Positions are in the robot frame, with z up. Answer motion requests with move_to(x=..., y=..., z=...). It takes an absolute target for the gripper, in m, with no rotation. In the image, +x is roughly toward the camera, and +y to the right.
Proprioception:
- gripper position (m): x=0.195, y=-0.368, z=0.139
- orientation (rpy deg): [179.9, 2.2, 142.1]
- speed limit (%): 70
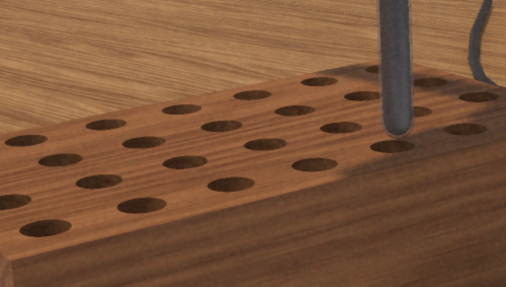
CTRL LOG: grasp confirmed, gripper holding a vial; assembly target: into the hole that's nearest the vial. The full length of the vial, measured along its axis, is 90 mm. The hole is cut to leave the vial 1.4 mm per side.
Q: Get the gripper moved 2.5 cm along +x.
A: move_to(x=0.220, y=-0.368, z=0.139)
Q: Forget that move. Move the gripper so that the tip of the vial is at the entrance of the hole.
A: move_to(x=0.194, y=-0.370, z=0.136)
